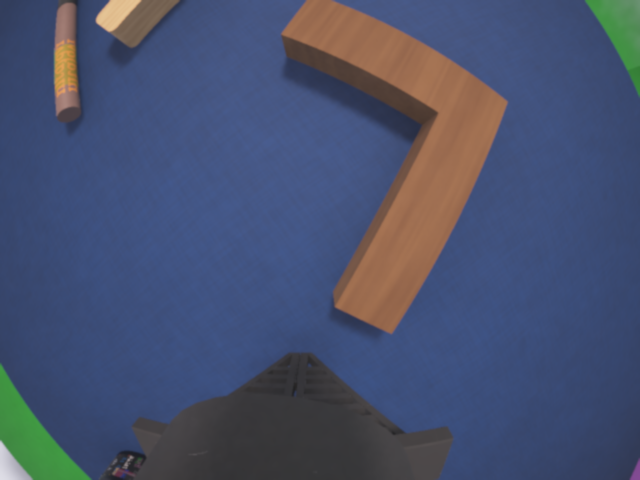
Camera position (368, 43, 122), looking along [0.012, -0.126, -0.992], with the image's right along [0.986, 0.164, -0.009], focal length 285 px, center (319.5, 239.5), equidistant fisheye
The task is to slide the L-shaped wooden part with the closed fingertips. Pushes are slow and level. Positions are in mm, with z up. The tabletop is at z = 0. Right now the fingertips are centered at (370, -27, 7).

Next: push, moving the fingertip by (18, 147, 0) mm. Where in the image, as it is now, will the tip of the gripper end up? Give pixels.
(392, 45)

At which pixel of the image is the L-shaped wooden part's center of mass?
(406, 137)

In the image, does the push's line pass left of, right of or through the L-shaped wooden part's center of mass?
Left of it

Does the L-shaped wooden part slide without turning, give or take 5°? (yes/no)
no
